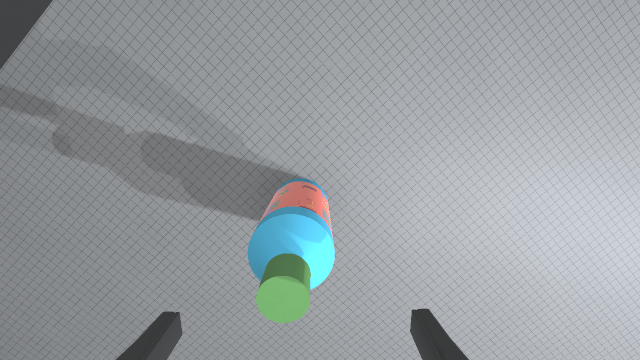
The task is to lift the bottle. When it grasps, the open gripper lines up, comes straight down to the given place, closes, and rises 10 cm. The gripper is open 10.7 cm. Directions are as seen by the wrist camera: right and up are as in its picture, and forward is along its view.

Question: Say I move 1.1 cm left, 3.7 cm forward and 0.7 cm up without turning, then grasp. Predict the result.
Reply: It's held firmly, and lifts cleanly.
